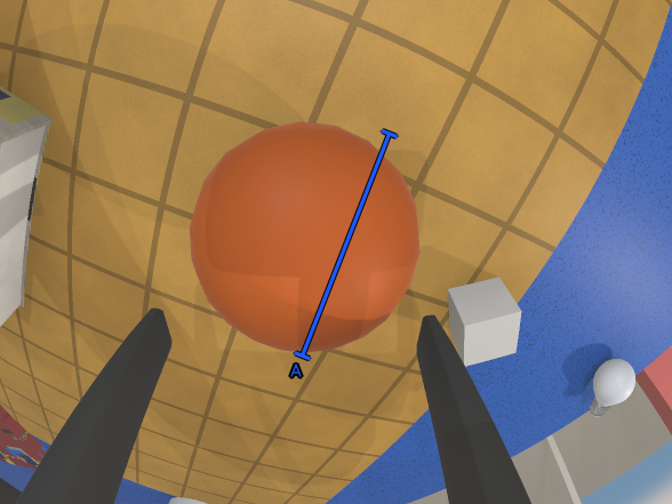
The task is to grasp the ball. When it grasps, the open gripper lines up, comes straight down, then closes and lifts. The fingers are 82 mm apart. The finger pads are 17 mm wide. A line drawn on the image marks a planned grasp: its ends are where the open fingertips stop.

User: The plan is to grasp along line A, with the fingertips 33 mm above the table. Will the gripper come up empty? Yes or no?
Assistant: No
